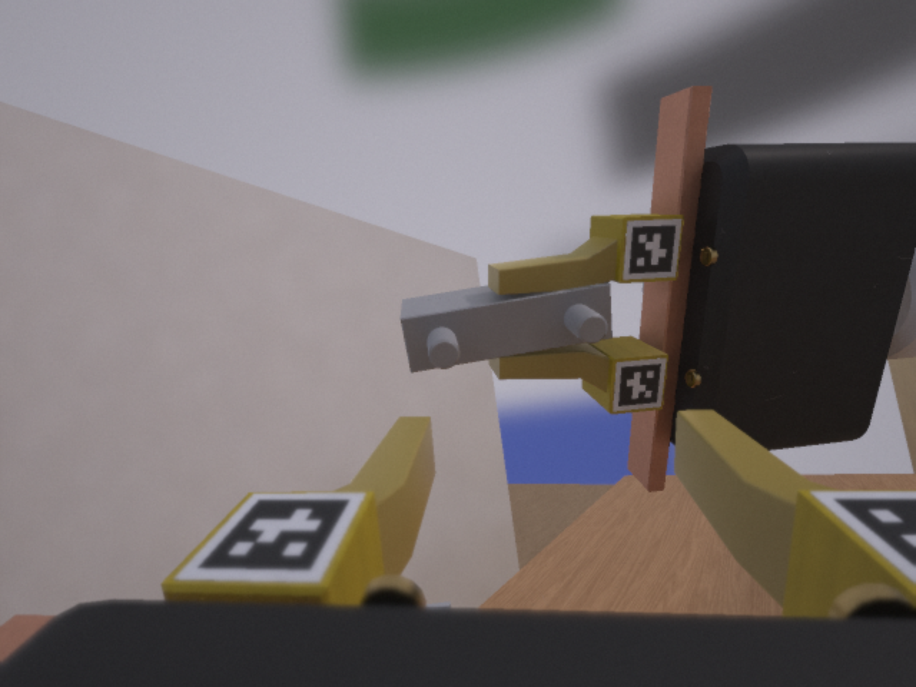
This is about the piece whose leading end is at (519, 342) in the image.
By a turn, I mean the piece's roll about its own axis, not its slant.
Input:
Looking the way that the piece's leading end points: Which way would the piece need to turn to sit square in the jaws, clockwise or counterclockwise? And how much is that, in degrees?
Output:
6.9° counterclockwise
